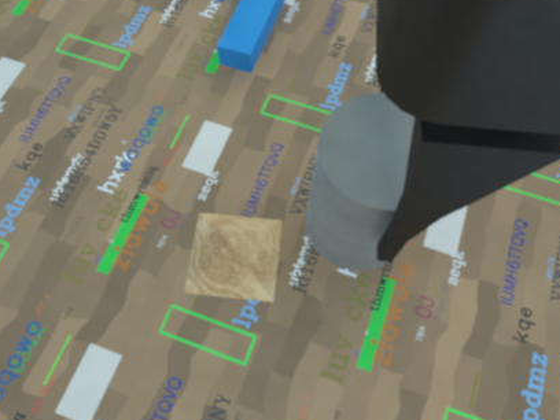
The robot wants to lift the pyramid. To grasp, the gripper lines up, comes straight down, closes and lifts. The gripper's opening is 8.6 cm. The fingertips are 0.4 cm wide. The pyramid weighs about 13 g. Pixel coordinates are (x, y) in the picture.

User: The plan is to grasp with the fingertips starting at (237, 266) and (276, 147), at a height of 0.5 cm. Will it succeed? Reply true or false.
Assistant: false
